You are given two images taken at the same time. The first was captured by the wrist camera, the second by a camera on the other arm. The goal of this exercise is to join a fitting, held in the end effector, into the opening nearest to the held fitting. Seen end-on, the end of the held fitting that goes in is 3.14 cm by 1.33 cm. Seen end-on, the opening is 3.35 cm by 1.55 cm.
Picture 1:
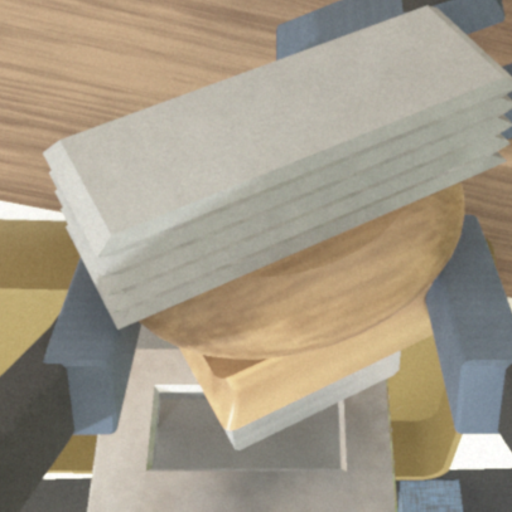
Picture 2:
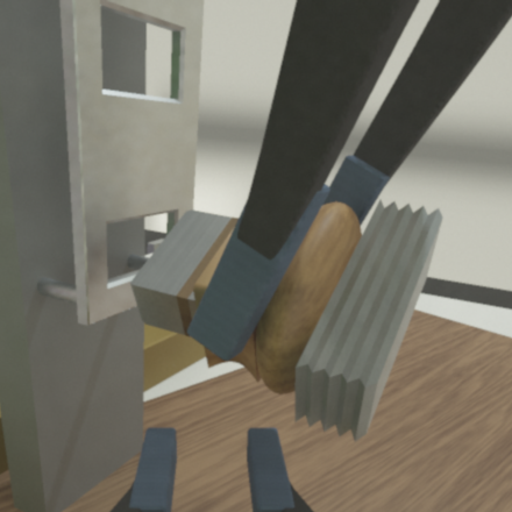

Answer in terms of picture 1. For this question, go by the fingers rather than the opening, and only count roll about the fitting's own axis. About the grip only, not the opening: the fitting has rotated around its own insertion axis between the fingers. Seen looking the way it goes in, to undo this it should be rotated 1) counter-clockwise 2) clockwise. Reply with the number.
2
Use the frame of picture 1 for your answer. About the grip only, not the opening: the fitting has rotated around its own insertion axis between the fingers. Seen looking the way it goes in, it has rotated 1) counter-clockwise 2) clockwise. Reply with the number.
1
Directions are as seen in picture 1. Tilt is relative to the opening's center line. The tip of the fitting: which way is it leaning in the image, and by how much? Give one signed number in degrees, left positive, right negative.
-2°
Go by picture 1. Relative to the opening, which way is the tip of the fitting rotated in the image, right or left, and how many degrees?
Right, 2 degrees
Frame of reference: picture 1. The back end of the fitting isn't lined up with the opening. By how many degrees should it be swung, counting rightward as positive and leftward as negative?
+2°
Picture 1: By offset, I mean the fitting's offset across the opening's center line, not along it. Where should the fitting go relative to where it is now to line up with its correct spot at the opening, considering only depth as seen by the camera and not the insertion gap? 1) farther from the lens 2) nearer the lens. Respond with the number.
2
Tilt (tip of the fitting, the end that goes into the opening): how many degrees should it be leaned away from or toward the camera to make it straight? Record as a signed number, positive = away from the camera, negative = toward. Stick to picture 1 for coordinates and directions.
2°
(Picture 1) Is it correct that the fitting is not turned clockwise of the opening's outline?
Yes
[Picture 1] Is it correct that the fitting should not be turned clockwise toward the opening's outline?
No
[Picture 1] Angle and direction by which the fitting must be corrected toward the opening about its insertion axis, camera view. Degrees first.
28° clockwise
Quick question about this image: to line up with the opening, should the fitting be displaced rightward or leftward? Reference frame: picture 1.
It should be displaced leftward.
